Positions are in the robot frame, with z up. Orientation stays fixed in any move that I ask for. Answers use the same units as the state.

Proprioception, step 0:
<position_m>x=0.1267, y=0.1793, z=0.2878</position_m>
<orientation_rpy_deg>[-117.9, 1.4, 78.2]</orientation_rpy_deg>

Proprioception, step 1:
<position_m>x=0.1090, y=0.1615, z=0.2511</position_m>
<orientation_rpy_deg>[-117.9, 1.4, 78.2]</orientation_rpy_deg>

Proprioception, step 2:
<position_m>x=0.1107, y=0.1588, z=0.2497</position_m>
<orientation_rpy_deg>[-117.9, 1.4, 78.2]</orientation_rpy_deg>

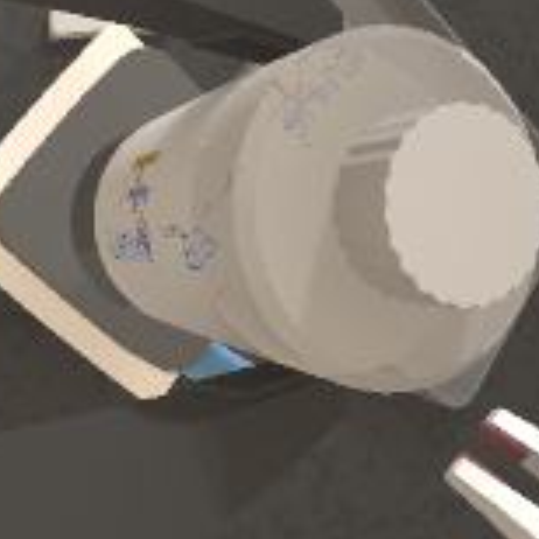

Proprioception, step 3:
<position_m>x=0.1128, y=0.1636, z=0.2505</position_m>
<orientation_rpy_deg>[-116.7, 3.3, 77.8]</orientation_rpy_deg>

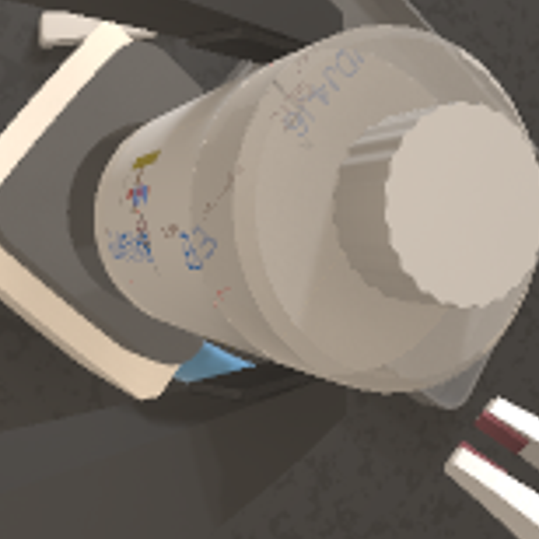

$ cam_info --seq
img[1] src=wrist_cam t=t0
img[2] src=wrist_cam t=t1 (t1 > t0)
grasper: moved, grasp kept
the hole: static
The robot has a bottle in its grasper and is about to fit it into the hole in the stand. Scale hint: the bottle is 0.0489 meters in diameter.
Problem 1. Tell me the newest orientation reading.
[-116.7, 3.3, 77.8]
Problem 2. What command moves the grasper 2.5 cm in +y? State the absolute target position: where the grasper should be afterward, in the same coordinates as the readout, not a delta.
x=0.1128, y=0.1886, z=0.2505
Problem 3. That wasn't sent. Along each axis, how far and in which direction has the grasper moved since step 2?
x=0.0021, y=0.0048, z=0.0008
